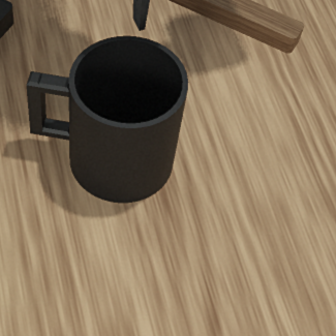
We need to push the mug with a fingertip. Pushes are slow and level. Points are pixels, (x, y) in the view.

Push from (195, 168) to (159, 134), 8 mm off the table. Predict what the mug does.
It slides, and turns counterclockwise by about 25° (seen from above).
